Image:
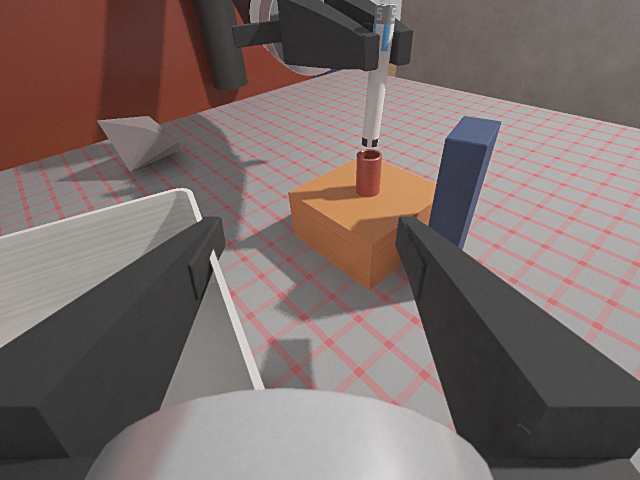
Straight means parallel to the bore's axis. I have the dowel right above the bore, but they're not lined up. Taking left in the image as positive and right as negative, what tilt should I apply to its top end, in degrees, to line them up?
4°
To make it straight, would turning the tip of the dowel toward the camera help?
No
